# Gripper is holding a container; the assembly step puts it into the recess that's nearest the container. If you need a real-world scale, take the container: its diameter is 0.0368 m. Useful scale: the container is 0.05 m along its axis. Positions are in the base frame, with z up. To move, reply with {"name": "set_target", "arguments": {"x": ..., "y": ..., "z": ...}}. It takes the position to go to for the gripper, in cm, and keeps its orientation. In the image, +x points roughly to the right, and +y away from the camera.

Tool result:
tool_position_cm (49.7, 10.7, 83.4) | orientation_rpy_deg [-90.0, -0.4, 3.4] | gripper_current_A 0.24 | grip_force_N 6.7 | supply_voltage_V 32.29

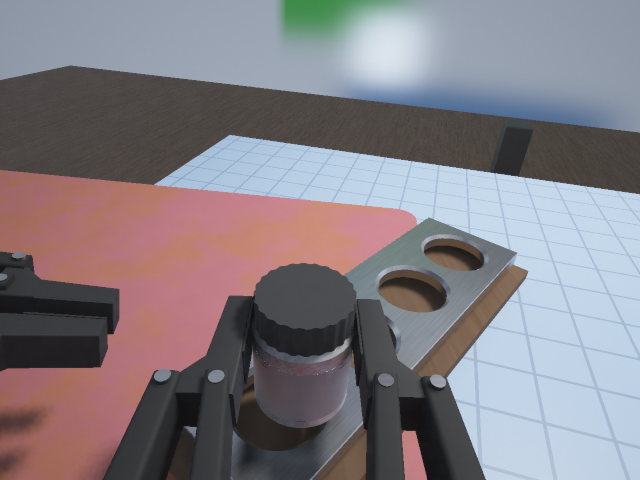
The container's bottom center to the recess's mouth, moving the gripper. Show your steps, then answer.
Now at (49.7, 10.7, 83.4)
Move by (-0.8, -0.1, -0.7)
x: 49.7 - 0.8 = 48.9
y: 10.7 - 0.1 = 10.6
z: 83.4 - 0.7 = 82.7
Final answer: {"name": "set_target", "arguments": {"x": 48.9, "y": 10.6, "z": 82.7}}
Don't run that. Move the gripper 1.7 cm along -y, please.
{"name": "set_target", "arguments": {"x": 49.7, "y": 9.0, "z": 83.4}}
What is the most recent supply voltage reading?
32.29 V
